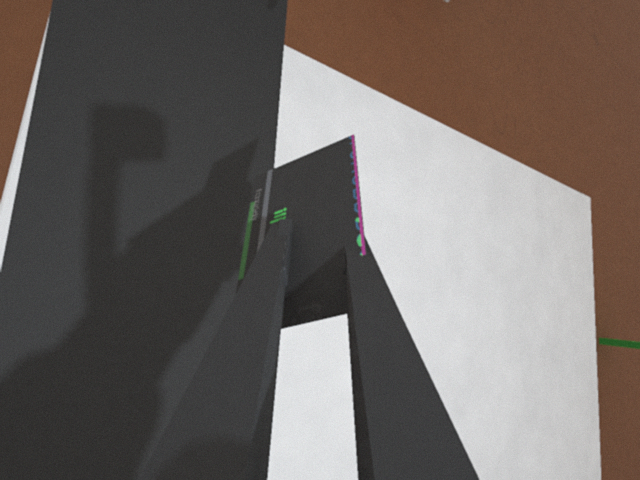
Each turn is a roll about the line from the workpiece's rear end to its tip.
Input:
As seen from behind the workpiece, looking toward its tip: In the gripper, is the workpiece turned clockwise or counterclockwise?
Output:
Counterclockwise
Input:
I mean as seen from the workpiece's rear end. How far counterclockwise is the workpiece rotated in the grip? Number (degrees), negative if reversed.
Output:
28
